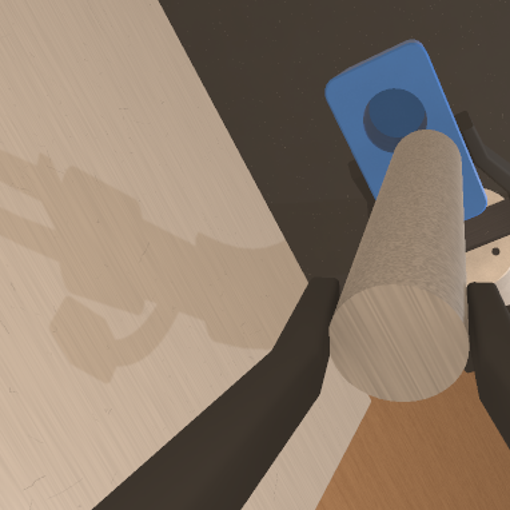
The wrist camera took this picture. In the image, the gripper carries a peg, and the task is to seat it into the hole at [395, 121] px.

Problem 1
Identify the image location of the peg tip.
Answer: [426, 163]

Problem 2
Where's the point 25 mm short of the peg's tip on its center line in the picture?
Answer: [423, 184]

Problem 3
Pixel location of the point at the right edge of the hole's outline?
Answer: [427, 121]

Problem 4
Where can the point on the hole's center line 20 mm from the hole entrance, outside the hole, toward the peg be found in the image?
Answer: [393, 129]

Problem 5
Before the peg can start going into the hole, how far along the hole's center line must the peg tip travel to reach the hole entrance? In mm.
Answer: Unclear from nearly end-on: about 11 to 37 mm. A look from the side would help.

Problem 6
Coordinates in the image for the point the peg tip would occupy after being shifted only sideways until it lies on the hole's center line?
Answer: [393, 133]

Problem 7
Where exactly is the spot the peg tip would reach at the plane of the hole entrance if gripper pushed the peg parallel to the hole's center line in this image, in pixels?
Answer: [424, 148]

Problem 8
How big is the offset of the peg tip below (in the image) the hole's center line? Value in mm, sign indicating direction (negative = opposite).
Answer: 12.1

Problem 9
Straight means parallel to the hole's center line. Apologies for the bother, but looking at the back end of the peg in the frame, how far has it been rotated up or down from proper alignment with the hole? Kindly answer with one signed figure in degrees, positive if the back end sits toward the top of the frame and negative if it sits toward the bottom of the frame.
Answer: -3°

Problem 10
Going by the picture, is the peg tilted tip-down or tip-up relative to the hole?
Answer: tip-up
